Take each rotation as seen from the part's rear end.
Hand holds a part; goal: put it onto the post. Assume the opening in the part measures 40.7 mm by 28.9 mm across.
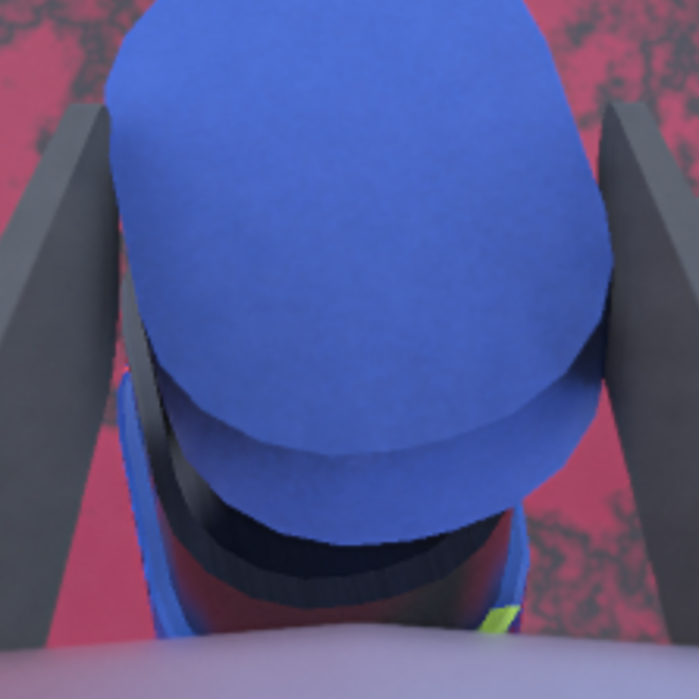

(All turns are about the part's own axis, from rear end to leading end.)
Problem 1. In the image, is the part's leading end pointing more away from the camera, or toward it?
away

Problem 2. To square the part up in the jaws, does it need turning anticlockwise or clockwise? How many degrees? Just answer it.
12 degrees clockwise
